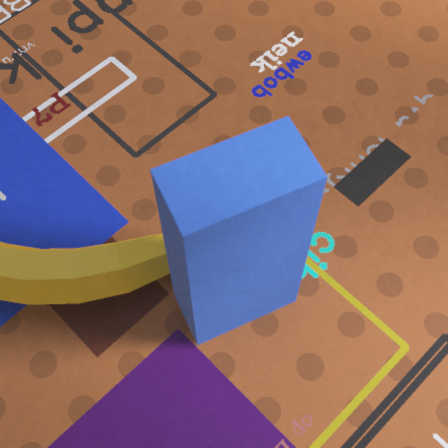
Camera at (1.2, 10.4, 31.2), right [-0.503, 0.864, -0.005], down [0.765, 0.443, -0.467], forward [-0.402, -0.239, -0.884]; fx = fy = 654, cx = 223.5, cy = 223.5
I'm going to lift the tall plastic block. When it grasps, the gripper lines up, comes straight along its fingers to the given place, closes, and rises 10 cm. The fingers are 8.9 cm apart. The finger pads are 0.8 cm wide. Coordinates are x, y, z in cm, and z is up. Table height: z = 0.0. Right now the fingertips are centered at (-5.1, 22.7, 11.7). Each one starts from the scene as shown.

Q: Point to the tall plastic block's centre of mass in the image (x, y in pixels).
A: (236, 247)

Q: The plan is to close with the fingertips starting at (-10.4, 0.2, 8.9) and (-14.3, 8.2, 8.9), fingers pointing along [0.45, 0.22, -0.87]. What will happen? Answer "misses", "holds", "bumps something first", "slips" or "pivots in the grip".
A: slips

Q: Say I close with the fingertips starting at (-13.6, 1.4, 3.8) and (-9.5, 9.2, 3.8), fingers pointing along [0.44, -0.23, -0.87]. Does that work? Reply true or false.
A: true
